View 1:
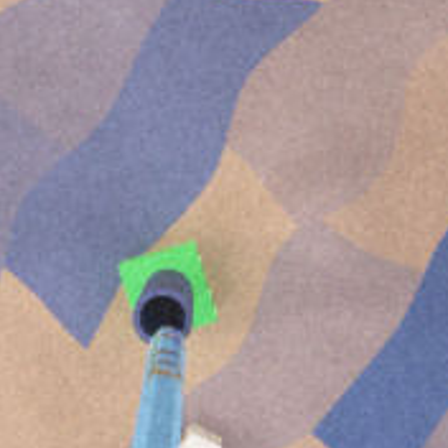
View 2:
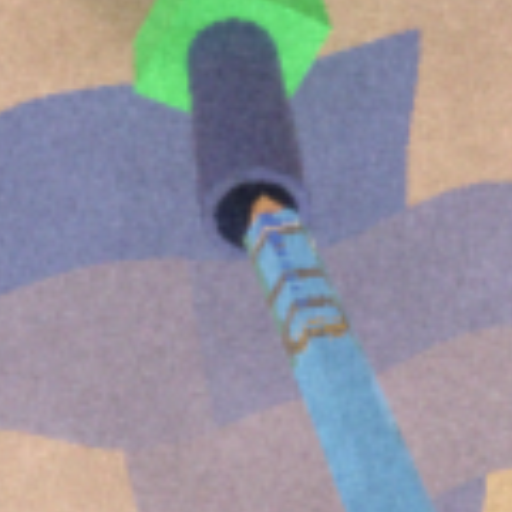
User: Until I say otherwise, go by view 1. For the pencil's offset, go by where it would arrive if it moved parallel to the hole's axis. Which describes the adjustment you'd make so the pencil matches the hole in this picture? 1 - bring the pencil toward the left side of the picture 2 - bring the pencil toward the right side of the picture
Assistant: 1
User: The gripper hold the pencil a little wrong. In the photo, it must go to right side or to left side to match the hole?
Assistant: Left side
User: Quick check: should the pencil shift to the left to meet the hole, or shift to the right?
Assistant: It should shift to the left.
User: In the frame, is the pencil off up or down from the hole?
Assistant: down
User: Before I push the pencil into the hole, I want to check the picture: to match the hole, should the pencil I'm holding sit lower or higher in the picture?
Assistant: higher
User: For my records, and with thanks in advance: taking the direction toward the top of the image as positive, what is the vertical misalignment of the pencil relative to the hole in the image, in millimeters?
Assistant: -2.5 mm
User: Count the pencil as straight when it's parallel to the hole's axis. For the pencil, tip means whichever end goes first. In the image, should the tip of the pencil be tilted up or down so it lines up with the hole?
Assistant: down
